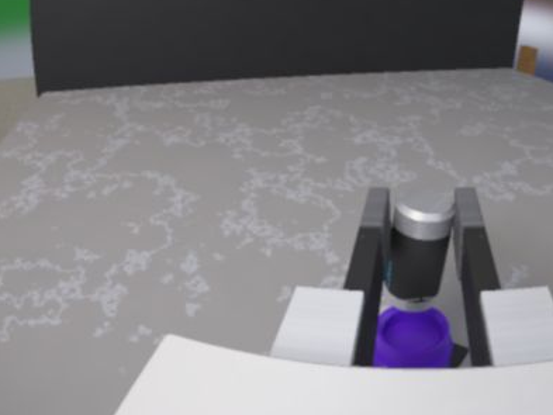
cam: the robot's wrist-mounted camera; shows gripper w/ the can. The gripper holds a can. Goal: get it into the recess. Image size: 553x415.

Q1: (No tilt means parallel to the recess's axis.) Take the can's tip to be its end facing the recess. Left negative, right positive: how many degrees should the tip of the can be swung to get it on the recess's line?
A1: 5°

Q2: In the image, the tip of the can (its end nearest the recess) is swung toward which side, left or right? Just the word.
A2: left

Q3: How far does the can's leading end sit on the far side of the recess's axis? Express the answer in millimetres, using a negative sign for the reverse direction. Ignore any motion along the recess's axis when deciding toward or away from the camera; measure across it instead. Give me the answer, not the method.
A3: 6.1

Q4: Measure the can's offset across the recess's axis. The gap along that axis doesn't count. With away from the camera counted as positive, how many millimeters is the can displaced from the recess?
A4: 6.1 mm

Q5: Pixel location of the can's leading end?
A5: (410, 296)

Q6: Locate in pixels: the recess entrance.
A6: (412, 326)

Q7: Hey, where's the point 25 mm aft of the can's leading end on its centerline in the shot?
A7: (417, 253)

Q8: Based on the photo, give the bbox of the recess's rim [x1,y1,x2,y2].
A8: [382, 307, 442, 348]

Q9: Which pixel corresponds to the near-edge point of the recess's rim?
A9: (411, 348)

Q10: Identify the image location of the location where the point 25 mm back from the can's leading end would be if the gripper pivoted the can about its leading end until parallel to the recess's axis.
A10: (411, 253)

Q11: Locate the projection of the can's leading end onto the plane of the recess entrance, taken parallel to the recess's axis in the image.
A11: (409, 317)
